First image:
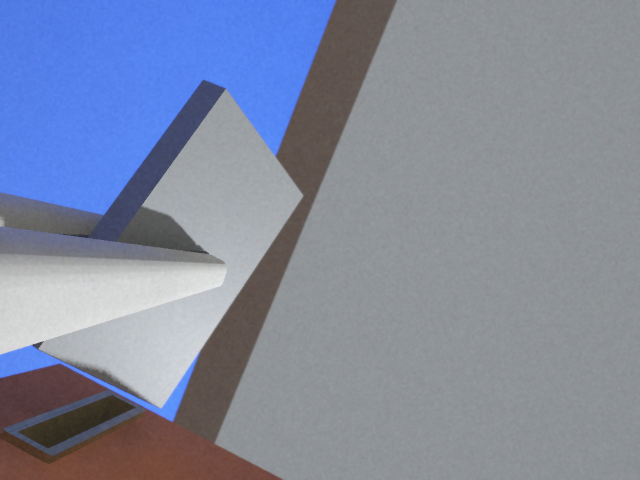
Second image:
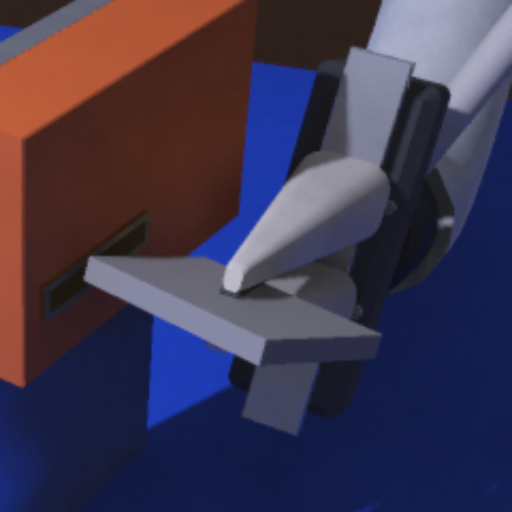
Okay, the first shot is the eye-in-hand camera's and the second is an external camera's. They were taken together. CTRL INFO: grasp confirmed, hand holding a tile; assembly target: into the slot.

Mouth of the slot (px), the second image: [99, 265]
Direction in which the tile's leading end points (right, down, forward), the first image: [-0.53, 0.82, -0.21]
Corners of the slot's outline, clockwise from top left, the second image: [49, 291], [145, 220], [144, 241], [49, 314]
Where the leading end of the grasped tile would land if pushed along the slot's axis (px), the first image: [74, 424]
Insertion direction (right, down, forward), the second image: [-0.79, -0.36, 0.50]
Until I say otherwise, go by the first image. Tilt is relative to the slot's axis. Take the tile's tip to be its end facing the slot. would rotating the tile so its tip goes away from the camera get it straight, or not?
yes
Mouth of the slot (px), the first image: [84, 418]
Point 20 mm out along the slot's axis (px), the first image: [123, 333]
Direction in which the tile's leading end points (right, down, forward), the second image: [-0.61, -0.37, 0.70]
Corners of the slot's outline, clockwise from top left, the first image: [16, 431], [111, 394], [136, 407], [48, 448]
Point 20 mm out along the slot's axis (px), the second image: [163, 290]
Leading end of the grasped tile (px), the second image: [146, 268]
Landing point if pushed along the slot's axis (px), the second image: [111, 255]
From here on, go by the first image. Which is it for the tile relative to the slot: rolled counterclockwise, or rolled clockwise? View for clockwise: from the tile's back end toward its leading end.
Clockwise
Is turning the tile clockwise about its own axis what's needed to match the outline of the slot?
No
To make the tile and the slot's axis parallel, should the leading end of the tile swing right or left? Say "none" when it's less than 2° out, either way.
Right
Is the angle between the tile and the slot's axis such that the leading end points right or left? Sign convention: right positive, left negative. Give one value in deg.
-10
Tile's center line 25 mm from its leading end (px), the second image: [214, 299]
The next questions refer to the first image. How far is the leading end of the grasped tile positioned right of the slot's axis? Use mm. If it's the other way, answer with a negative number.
-1.4
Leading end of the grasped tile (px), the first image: [96, 375]
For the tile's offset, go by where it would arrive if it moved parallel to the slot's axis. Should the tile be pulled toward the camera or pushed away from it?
pushed
